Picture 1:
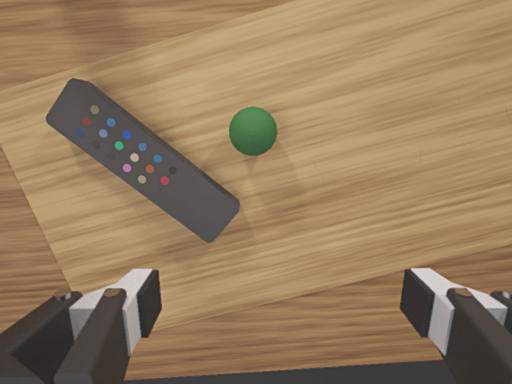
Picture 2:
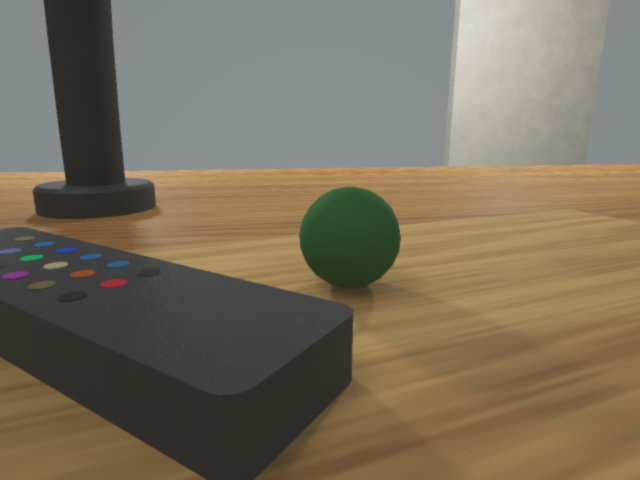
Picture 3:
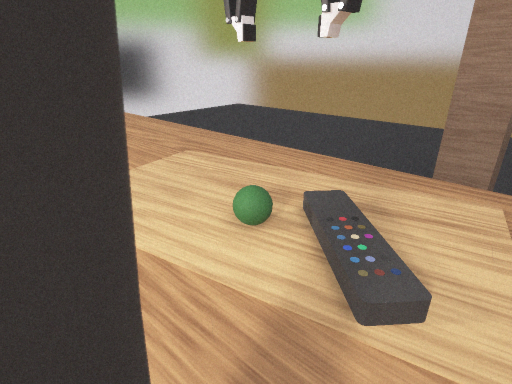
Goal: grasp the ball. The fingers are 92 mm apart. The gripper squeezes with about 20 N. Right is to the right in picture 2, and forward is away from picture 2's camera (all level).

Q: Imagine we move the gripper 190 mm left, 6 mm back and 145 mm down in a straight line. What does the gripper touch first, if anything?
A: Nothing
